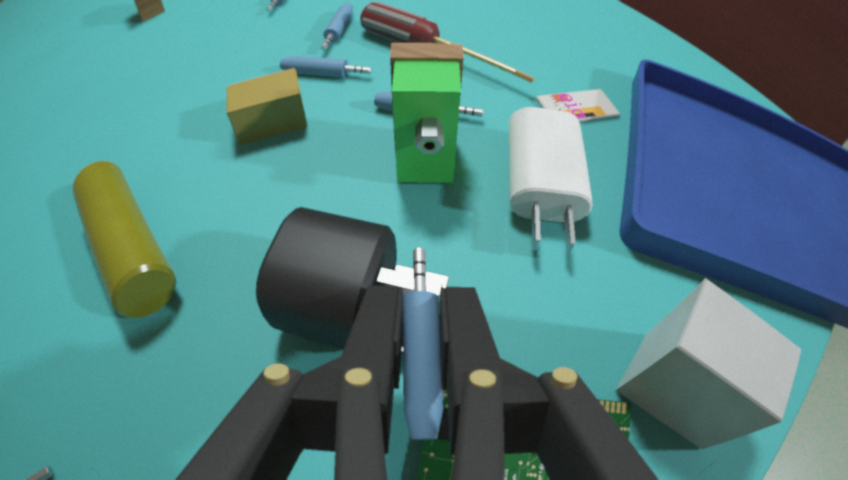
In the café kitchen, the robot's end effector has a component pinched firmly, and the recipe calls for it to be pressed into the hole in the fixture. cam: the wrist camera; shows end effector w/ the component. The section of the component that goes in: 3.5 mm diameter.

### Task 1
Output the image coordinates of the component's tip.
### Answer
[419, 249]
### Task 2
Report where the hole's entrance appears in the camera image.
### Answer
[429, 145]
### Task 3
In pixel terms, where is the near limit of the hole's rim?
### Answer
[429, 141]
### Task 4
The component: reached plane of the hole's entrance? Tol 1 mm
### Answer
no
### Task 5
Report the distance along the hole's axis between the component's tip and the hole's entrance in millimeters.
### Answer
42.6 mm
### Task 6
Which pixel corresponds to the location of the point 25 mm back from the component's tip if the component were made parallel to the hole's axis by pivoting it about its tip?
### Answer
[417, 335]
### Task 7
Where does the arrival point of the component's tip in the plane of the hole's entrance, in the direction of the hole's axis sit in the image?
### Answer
[421, 139]
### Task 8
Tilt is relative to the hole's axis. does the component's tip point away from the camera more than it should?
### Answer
no
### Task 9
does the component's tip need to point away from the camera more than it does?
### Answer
yes
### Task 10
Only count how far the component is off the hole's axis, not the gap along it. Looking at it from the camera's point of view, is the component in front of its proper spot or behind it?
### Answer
front
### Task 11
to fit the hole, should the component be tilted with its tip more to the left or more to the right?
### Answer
right
